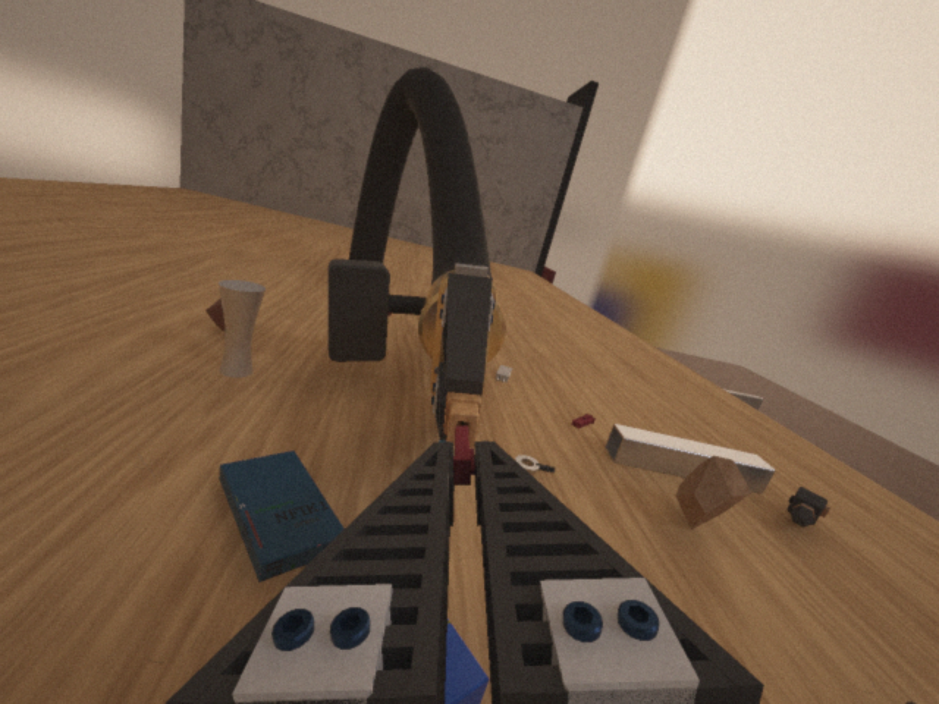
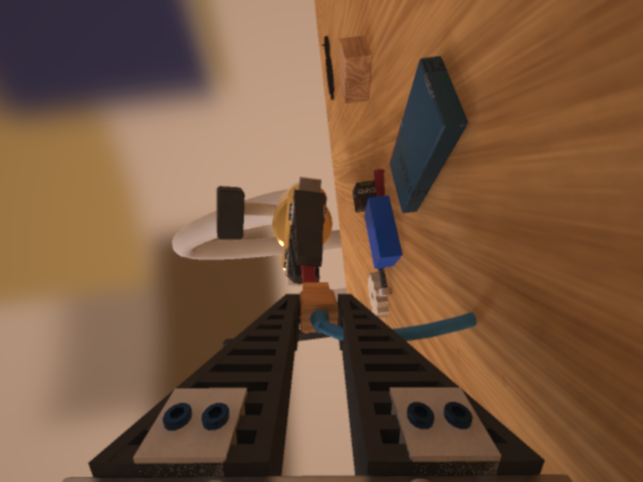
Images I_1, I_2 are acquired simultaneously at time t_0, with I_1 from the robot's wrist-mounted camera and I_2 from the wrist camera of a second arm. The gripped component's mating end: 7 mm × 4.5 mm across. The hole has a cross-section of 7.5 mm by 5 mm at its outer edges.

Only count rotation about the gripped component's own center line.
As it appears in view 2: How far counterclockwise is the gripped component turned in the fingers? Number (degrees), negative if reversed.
0
